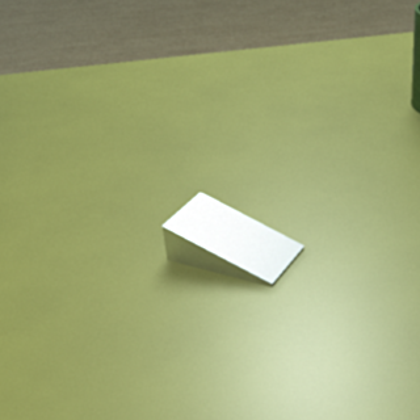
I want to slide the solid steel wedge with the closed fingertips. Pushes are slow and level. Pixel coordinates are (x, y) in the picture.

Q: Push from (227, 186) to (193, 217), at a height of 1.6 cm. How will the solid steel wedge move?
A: It slides, and turns counterclockwise by about 25° (seen from above).
